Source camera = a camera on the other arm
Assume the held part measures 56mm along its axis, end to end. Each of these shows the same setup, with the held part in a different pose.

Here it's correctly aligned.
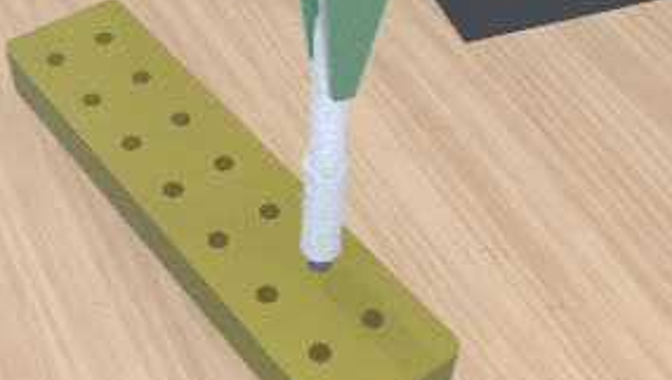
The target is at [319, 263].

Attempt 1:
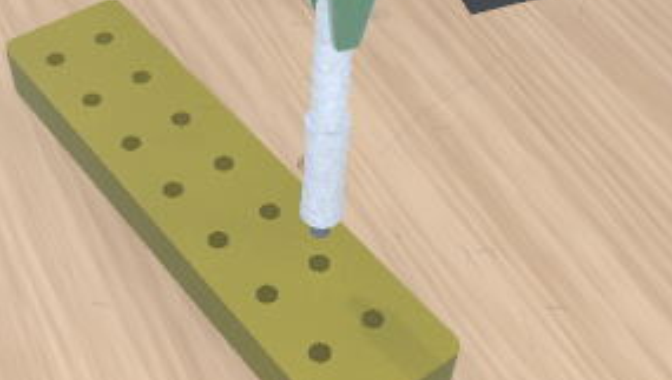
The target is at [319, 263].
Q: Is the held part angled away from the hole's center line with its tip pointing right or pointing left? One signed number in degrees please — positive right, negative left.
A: 0
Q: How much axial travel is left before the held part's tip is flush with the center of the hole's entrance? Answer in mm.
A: 9.3 mm

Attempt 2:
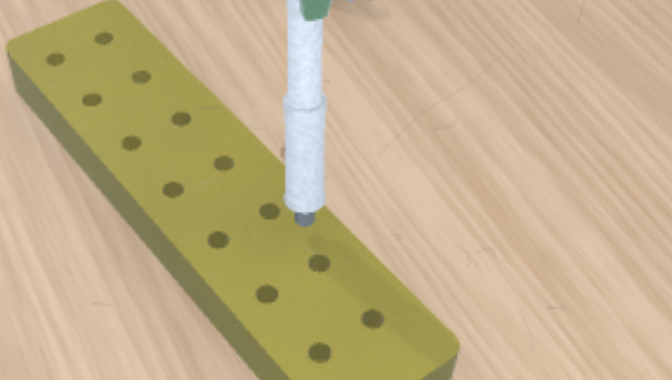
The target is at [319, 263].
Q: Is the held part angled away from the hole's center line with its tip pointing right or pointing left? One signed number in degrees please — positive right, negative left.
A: 2
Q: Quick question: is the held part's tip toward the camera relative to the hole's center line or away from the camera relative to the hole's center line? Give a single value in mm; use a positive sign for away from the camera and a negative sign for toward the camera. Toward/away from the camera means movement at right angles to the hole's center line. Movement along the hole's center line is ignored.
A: 7.6
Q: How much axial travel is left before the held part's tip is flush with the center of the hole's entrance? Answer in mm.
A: 2.9 mm

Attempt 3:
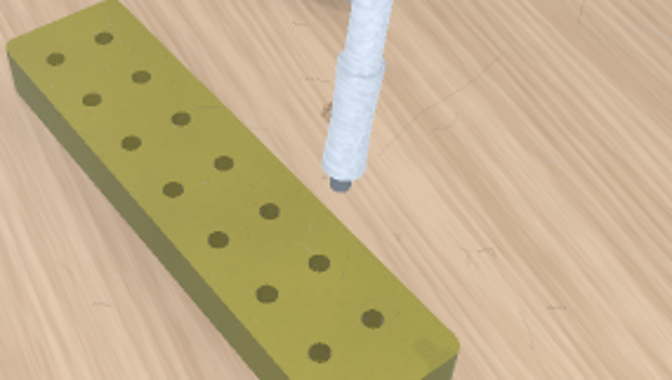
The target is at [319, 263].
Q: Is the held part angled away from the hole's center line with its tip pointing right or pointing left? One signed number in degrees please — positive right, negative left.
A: -4
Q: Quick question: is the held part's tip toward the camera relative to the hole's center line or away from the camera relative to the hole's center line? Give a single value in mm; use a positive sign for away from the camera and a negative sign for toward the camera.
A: 1.4
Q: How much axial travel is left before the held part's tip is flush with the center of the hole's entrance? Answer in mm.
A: 20.1 mm

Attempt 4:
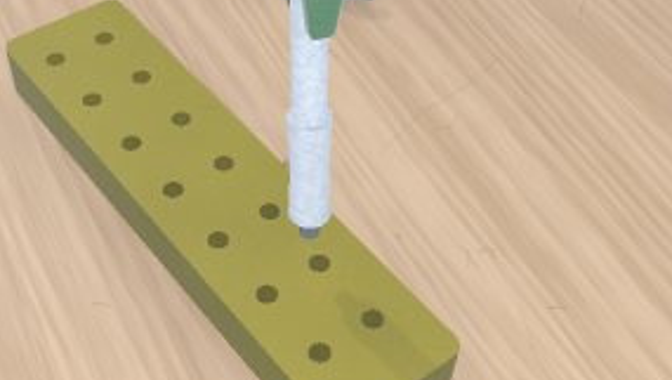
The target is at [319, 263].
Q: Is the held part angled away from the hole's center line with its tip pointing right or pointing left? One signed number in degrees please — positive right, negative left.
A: 2
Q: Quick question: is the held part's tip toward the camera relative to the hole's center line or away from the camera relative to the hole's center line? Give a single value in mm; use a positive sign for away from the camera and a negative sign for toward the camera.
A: 0.1
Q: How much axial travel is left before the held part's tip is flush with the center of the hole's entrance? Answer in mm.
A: 8.7 mm

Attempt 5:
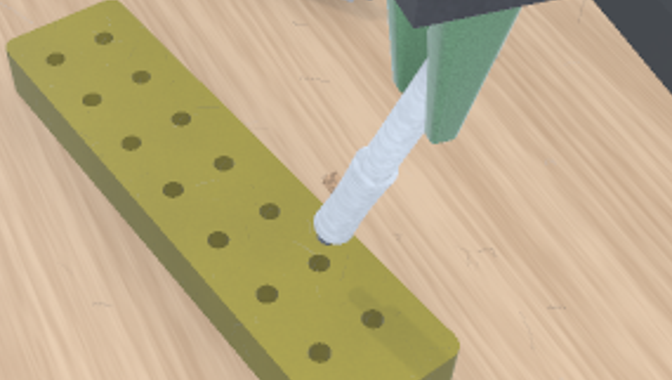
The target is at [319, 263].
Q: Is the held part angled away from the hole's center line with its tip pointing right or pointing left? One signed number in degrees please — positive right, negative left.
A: -15
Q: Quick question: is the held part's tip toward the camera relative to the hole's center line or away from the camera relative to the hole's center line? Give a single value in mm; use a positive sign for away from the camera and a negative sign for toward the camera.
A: 0.4
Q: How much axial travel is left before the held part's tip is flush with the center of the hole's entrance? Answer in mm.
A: 7.4 mm

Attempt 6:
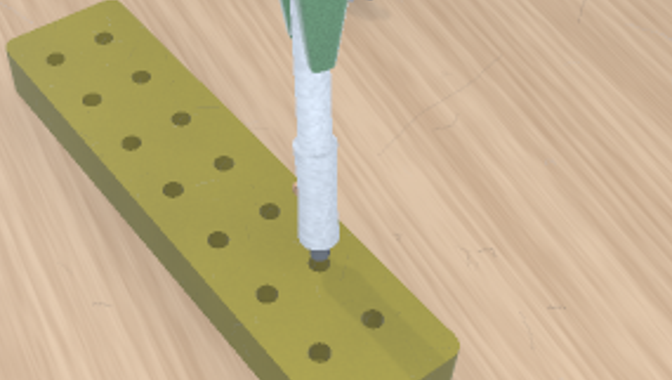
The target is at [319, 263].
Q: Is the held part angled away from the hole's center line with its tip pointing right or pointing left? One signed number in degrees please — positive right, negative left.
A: 4
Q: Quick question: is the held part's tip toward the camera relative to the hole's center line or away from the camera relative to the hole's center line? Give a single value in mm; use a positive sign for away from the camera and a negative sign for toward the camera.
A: 1.1
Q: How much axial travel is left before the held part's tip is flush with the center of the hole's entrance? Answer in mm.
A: 1.3 mm

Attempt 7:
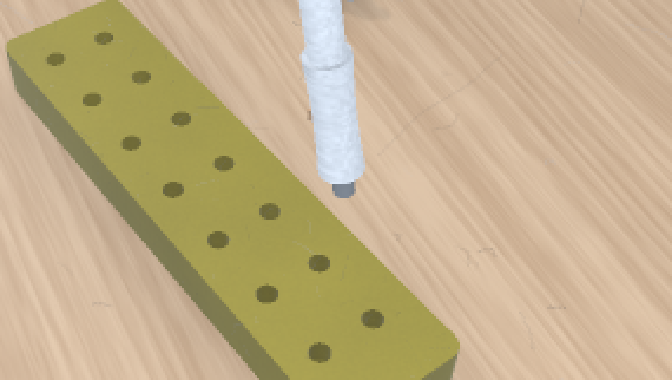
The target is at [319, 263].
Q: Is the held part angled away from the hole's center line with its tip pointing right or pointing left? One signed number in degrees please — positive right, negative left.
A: 9
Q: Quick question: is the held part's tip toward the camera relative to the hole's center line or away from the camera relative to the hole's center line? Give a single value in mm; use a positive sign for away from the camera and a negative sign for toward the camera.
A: -6.3
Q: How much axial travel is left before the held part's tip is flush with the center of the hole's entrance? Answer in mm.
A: 27.5 mm
